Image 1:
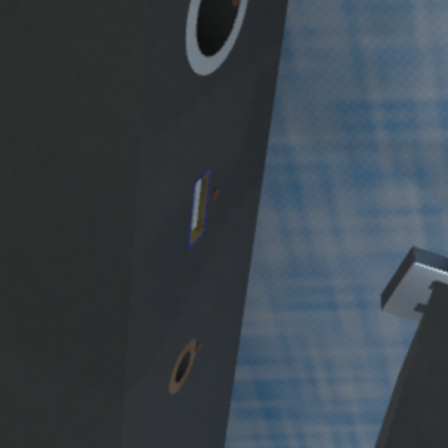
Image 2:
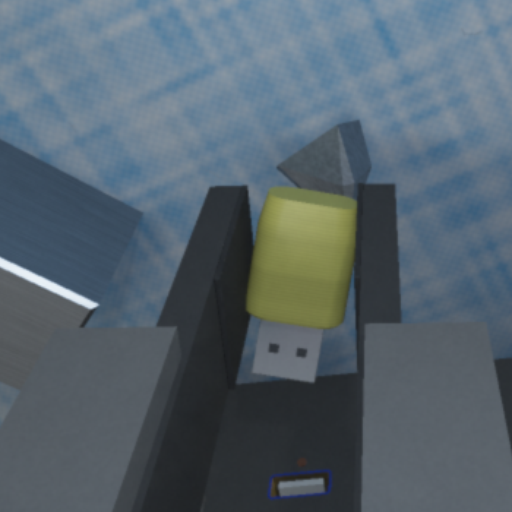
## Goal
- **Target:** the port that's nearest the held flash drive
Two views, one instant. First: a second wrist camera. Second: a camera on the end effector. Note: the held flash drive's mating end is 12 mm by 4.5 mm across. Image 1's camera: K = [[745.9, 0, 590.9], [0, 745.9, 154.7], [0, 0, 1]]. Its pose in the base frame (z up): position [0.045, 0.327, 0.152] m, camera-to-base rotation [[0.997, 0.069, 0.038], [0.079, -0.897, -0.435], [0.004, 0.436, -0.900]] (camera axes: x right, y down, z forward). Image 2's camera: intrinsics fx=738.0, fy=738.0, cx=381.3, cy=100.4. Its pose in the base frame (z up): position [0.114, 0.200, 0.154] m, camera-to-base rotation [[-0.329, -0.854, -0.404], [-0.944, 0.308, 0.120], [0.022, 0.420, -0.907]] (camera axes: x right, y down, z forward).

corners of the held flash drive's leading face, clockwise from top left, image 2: (255, 362), (316, 371), (314, 383), (251, 373)
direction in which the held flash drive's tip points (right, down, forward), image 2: [-0.17, 0.98, 0.13]
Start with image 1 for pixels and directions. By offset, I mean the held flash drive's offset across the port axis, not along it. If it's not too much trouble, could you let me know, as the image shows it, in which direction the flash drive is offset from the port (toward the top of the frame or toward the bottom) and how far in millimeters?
Toward the bottom of the frame, 3.3 mm
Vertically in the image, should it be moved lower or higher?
Higher
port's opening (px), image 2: (300, 484)
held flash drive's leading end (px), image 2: (284, 372)
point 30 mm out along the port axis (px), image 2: (276, 380)
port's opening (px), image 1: (199, 208)
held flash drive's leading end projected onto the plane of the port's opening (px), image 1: (191, 227)
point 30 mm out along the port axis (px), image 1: (379, 254)
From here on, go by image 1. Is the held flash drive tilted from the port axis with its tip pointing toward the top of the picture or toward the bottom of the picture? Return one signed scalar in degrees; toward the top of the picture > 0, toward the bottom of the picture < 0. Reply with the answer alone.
+3
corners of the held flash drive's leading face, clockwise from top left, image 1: (412, 244), (414, 261), (380, 313), (379, 295)
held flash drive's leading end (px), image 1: (396, 279)
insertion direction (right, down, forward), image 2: [0.11, 0.90, 0.42]
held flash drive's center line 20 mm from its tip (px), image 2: (301, 274)
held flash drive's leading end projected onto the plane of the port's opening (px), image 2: (310, 492)
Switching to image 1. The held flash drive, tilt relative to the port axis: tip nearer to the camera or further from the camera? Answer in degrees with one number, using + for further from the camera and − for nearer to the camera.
-23
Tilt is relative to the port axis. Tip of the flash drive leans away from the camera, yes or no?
No
